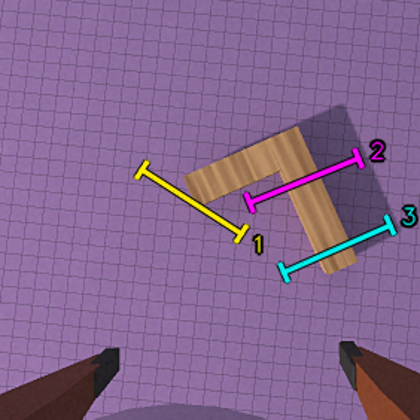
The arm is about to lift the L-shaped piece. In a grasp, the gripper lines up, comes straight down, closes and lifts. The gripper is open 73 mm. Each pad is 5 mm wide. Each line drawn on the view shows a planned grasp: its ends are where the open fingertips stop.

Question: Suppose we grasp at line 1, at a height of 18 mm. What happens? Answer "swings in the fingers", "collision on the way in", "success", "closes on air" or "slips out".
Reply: slips out
